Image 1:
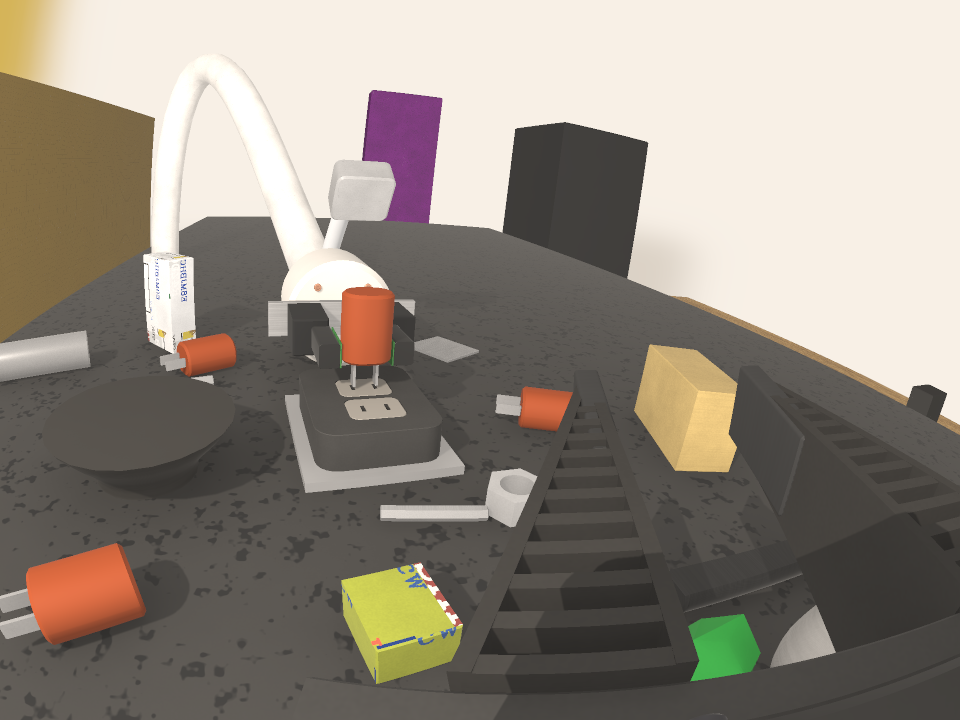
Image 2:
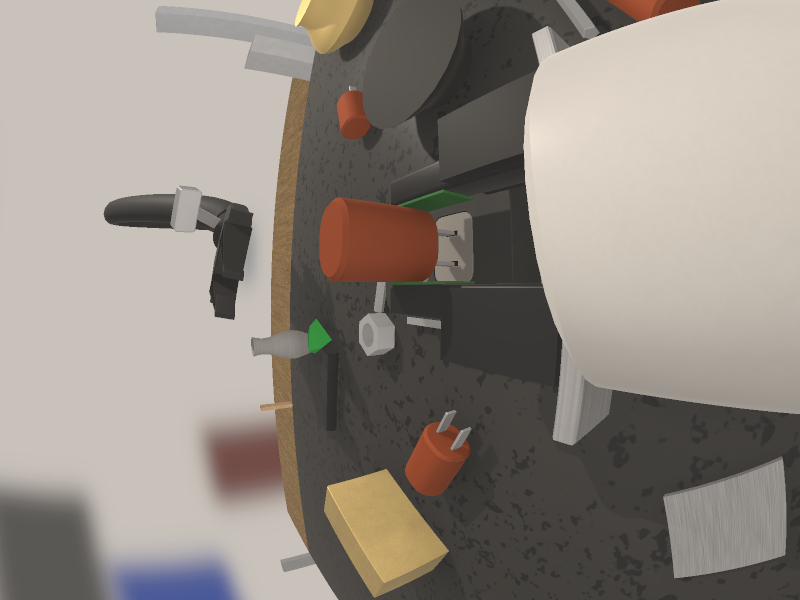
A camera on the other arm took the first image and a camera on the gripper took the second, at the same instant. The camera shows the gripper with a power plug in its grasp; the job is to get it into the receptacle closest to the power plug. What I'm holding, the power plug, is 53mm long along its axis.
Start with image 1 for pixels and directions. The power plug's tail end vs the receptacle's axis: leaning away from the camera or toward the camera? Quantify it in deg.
0°
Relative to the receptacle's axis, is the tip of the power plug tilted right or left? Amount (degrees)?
0°
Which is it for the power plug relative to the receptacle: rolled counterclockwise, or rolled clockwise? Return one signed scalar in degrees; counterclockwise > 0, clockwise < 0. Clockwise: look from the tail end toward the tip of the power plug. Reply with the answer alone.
0
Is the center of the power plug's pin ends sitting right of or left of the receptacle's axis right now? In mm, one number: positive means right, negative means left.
0
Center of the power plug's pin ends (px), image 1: (364, 384)
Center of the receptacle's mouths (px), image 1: (363, 386)
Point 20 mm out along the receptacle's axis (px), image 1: (364, 352)
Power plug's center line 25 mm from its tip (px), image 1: (365, 341)
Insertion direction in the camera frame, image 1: [-0.12, 0.94, 0.33]
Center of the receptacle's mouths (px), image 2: (452, 248)
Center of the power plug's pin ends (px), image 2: (449, 249)
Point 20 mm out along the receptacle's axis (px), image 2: (414, 244)
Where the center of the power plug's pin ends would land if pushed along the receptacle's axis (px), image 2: (452, 249)
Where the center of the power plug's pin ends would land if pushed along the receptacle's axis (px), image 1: (363, 386)
